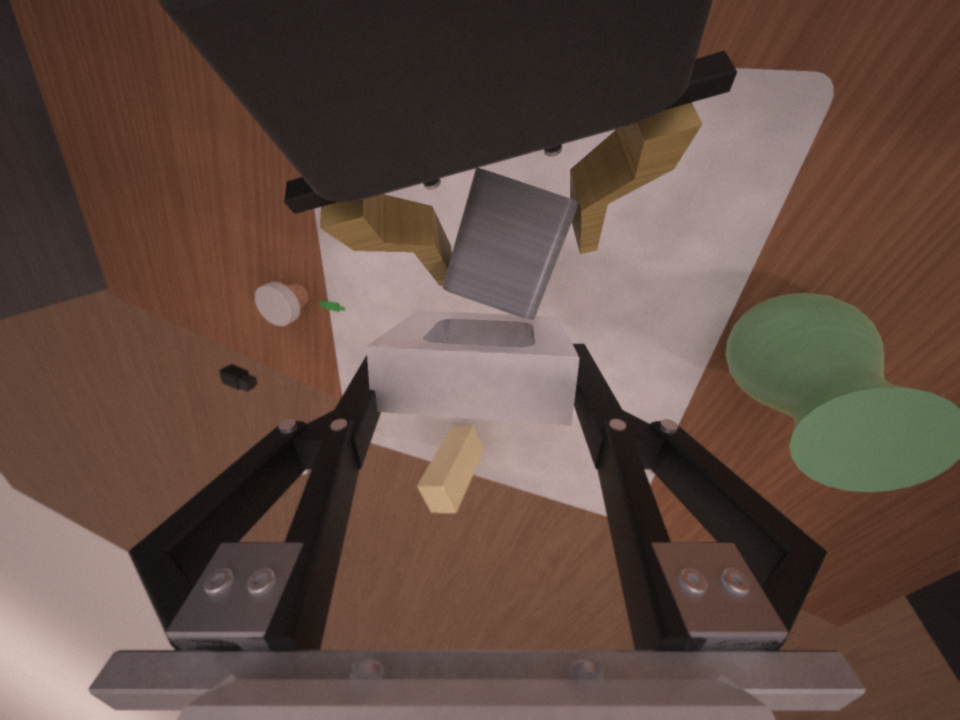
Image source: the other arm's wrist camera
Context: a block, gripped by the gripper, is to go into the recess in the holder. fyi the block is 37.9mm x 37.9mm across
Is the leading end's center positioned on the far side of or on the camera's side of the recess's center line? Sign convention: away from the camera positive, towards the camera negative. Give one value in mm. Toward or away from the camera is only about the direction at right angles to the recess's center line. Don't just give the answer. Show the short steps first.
Leading end at (492, 297), recess at (482, 331)
Gap along the axis ≈ 11.0 mm
Pushed straight in, it lands at (491, 323)
Its miss has a component of 8.2 px away from the camera
Scale that way ≈ 0.56 px/mm
Offset = 8.2 / 0.56 = 14.6 mm
So: 14.6

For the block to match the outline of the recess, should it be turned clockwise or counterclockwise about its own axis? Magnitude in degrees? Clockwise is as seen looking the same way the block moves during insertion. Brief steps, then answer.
Across its leading end, its midline runs from (449, 282) to (534, 312)
Matched to the recess, that would run from (449, 282) to (534, 311)
So it's rolled about 2° clockwise
So: Counterclockwise, 2°

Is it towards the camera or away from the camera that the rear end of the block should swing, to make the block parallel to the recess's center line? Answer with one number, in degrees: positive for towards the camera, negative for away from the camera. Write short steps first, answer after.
If it were straight, the block would be seen about 81° from end-on
It's seen about 79° from end-on
Its rear end leans 81 - 79 = 2° towards the camera, so its leading end points away from the camera
So: -2

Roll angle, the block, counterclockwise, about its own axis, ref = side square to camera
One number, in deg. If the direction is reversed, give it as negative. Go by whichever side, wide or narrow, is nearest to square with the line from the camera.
-3

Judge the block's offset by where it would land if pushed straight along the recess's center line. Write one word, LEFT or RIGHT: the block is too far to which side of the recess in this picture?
RIGHT

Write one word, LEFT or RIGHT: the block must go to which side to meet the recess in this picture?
LEFT
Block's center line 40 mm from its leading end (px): (524, 198)
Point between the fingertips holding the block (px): (512, 249)
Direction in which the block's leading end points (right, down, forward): [-0.30, 0.89, 0.35]
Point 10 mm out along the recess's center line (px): (482, 305)
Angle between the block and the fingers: 56°
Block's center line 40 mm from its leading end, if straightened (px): (495, 193)
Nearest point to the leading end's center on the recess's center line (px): (483, 303)
